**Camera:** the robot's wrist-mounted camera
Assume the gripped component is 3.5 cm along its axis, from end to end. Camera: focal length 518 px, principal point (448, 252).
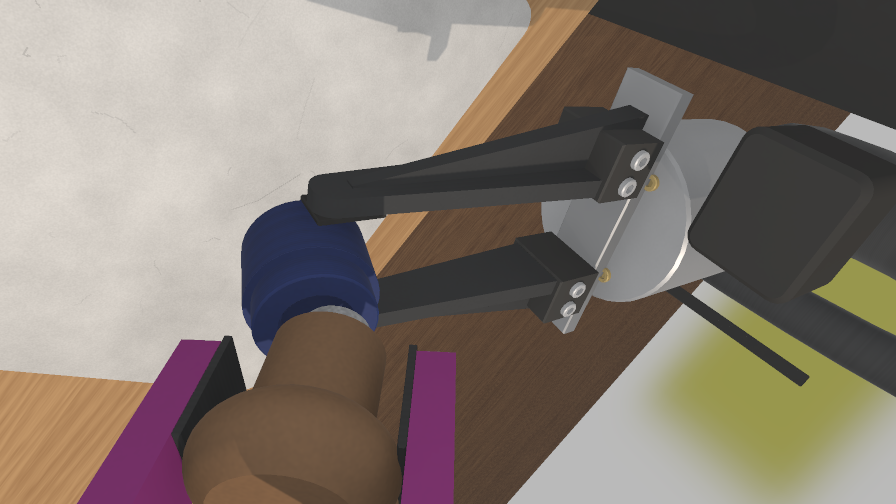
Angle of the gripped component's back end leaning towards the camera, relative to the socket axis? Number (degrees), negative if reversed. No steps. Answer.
2
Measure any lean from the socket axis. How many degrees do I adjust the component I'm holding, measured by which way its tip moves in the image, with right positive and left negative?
-20°
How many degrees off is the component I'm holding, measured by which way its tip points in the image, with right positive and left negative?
20°
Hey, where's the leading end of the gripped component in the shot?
(336, 331)
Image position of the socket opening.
(317, 325)
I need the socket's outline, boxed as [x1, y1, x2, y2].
[279, 296, 353, 351]
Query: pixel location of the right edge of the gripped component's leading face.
(370, 332)
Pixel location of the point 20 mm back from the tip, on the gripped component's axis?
(309, 423)
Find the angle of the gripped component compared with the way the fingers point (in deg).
0
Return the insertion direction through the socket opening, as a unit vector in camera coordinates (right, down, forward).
[-0.31, -0.57, 0.76]
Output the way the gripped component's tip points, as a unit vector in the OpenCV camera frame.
[0.03, -0.57, 0.82]
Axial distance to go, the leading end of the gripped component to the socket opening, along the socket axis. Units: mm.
2.8 mm
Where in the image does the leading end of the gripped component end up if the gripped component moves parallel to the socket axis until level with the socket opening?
(334, 321)
